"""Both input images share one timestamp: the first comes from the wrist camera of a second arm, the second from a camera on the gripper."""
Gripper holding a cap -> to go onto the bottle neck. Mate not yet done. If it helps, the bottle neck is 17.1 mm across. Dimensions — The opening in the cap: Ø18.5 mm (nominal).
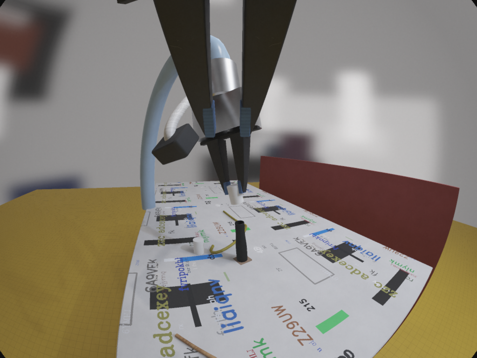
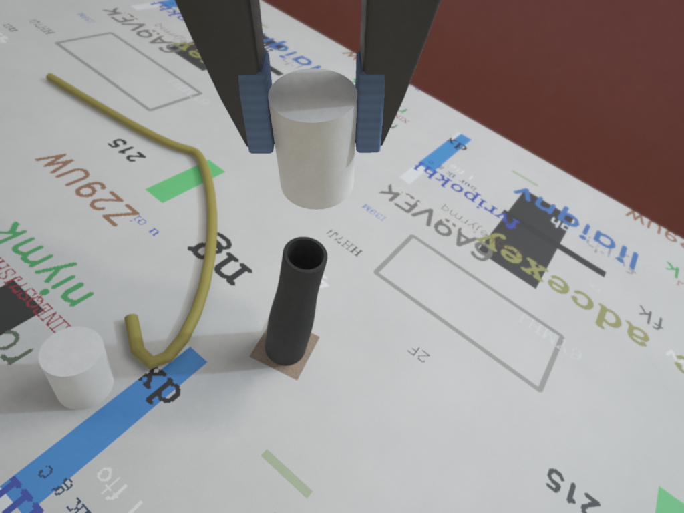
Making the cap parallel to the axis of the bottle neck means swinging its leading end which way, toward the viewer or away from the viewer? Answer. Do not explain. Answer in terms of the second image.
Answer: toward
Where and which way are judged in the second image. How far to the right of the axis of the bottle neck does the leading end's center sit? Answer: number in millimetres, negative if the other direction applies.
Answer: -1.2
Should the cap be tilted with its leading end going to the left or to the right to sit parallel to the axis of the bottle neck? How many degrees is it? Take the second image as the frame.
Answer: left, 10°
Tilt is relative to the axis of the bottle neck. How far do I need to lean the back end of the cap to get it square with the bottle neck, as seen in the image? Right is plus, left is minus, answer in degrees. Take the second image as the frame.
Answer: 10°
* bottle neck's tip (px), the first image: (239, 222)
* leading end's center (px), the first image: (237, 202)
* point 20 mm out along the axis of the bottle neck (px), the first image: (238, 212)
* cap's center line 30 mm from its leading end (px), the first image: (233, 185)
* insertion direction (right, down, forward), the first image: [0.07, 0.97, 0.23]
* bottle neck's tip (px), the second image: (305, 254)
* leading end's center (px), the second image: (317, 182)
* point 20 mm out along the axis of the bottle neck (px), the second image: (313, 219)
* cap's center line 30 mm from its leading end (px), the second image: (313, 97)
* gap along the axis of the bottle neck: 37.9 mm
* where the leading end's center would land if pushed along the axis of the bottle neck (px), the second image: (302, 254)
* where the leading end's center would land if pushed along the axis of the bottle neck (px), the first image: (238, 222)
